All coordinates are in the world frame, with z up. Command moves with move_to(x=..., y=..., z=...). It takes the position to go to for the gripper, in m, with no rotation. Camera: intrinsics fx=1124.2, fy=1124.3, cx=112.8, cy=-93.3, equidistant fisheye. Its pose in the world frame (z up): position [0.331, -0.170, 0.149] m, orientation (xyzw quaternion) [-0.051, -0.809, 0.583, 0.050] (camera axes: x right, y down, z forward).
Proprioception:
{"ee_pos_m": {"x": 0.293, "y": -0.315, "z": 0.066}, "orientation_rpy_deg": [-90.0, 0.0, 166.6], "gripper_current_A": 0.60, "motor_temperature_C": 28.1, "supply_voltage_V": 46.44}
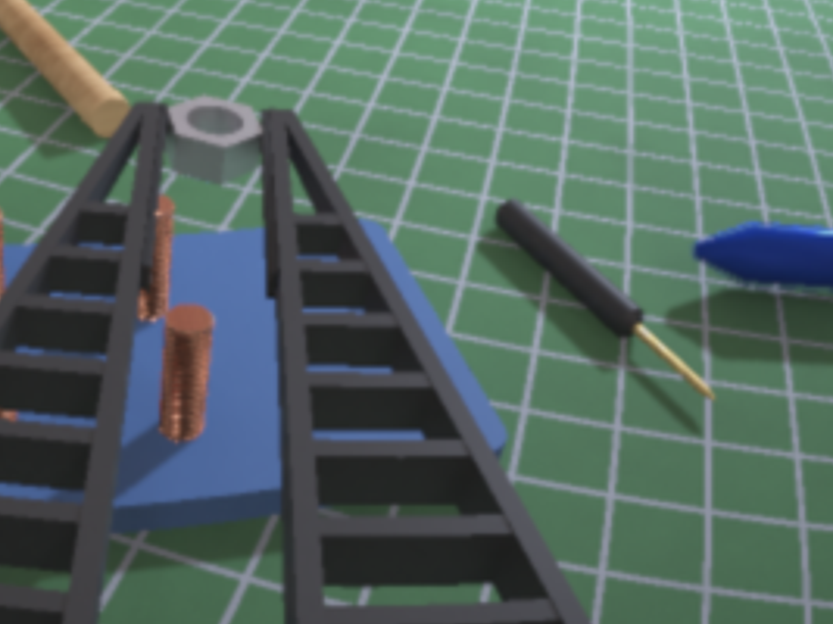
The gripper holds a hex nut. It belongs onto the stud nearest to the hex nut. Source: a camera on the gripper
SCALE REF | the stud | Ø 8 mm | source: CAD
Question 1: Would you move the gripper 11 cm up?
move_to(x=0.293, y=-0.315, z=0.176)
